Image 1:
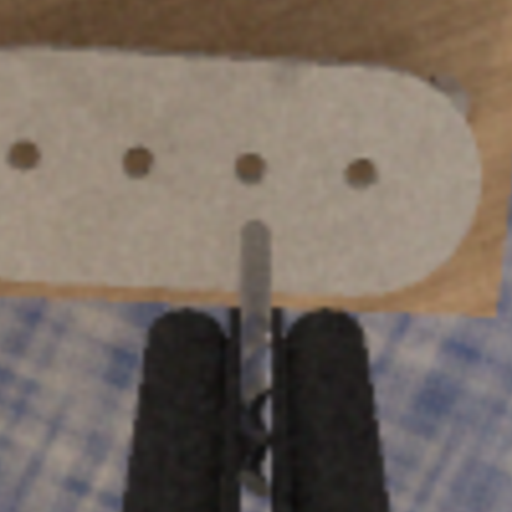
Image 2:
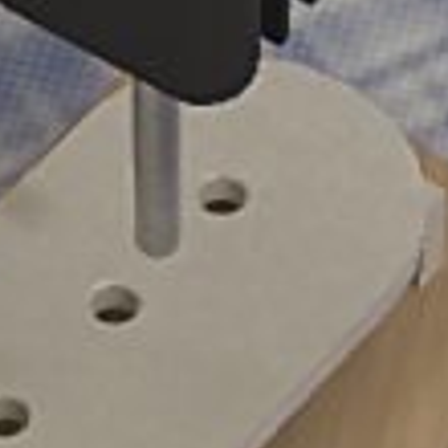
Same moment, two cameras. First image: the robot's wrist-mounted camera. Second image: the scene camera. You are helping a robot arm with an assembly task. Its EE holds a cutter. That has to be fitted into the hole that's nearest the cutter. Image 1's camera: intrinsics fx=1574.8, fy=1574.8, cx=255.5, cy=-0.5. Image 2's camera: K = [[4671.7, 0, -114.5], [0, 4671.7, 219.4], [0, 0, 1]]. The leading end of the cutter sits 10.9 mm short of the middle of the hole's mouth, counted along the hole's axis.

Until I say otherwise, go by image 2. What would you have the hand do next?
Swing the cutter's tail end 6 degrees away from the camera, pivoting on its leading end. Shift the cutter 3 mm left and 3 mm away from the camera. Then slide it straight in.
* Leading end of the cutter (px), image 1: [255, 233]
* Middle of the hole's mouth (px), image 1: [250, 168]
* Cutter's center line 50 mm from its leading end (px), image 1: [255, 471]
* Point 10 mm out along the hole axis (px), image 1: [257, 195]
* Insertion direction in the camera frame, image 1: [-0.08, -0.21, 0.97]
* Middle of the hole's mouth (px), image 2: [114, 301]
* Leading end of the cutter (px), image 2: [157, 241]
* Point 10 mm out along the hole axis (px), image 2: [113, 221]
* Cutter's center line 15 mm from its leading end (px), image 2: [157, 130]
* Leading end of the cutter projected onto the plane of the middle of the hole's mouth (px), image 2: [158, 328]
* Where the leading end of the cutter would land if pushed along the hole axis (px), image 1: [248, 201]
